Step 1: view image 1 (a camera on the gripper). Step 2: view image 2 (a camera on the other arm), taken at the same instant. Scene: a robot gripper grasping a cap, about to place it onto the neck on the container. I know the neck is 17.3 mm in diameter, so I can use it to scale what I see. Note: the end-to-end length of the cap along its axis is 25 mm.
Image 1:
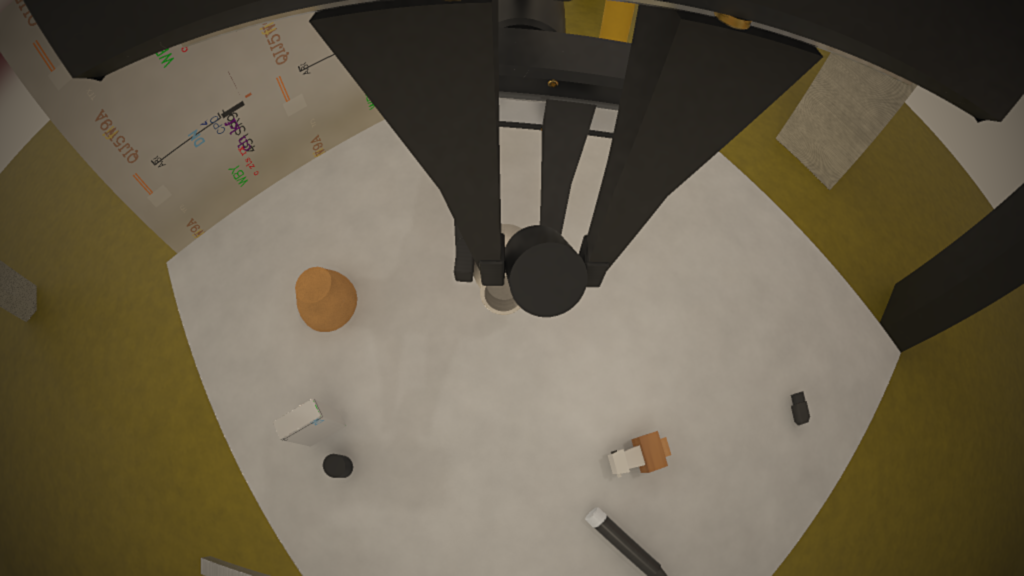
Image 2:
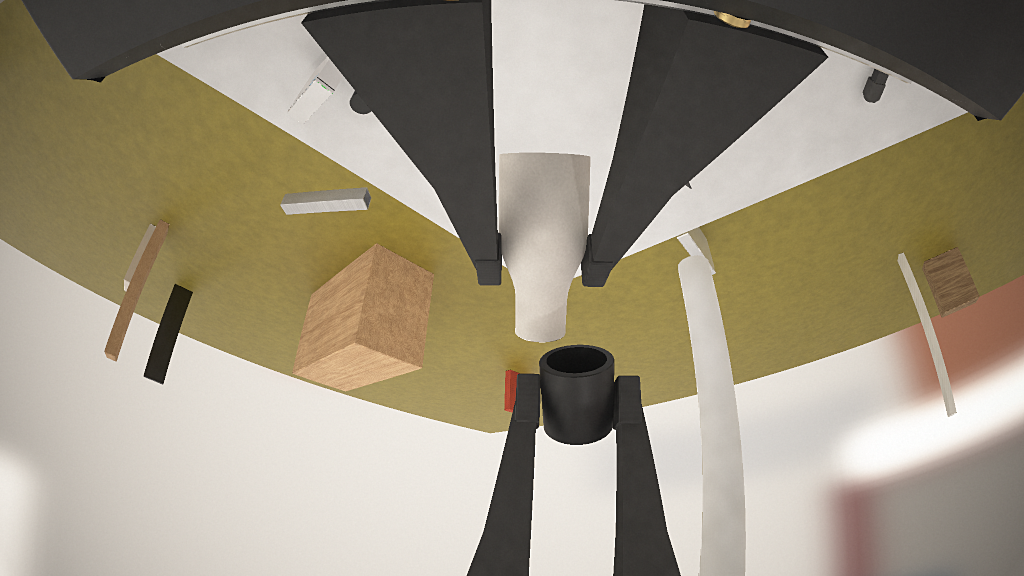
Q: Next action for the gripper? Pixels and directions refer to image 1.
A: Swing the cap's tail end 6 degrees left, pivoting on its leading end. Move the cap 12.6 mm left and 14.2 mm to the far side. Then guide it straight on.
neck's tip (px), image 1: x=503, y=293
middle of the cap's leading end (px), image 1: x=536, y=257
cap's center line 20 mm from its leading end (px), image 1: x=546, y=276
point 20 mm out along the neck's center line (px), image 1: x=502, y=315
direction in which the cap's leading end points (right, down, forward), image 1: [-0.10, -0.35, 0.93]
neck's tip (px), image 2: x=540, y=333
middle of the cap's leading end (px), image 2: x=576, y=359
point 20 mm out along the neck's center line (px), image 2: x=538, y=384
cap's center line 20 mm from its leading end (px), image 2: x=578, y=412
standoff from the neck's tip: 2.7 mm
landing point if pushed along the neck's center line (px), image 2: x=577, y=351
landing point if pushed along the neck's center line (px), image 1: x=536, y=255
